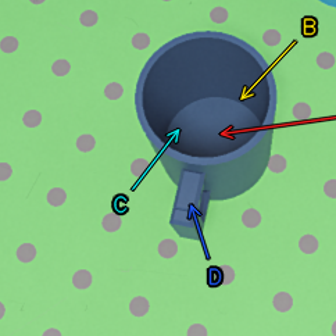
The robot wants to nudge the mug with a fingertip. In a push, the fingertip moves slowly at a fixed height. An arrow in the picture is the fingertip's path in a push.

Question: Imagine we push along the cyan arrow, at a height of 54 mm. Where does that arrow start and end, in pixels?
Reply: From [132, 189] to [178, 130]

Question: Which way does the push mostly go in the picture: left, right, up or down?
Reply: up

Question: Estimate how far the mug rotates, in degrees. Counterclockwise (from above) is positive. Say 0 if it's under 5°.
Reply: -10
